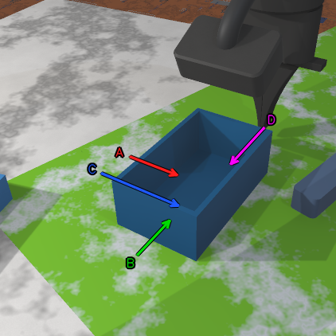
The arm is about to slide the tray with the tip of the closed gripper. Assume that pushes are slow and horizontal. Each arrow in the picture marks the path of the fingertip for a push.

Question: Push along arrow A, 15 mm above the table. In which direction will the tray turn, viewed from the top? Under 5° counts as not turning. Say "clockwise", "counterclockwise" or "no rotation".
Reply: no rotation
